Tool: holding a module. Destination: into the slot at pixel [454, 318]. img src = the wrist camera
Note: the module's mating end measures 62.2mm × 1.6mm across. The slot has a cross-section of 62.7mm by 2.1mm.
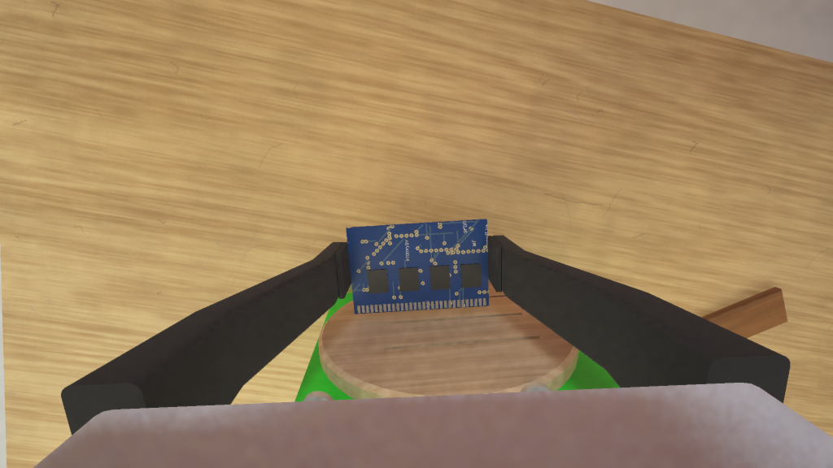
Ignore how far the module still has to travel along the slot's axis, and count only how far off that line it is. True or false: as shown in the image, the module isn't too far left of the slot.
False
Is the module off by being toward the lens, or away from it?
Away from the lens, 3.8 mm.
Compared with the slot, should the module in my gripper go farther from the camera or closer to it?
It should go closer to the camera.
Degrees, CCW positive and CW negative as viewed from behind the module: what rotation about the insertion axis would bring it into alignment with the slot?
4°
